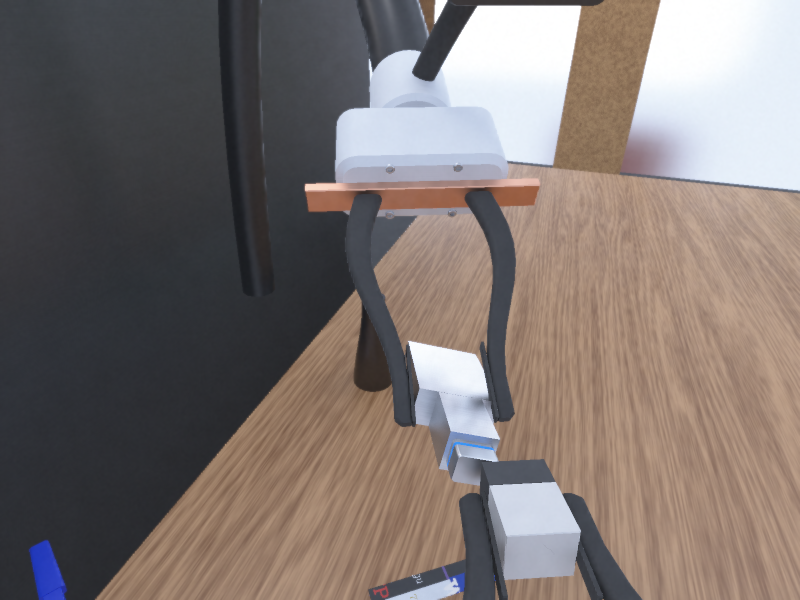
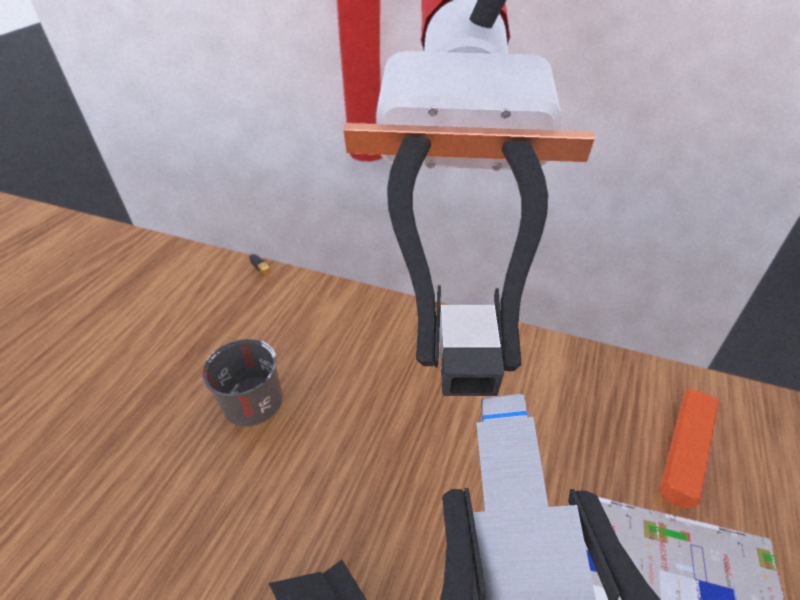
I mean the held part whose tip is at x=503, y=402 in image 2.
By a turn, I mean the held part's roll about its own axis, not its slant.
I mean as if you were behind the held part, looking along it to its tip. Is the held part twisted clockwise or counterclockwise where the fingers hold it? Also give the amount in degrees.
15° counterclockwise
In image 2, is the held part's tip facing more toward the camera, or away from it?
away
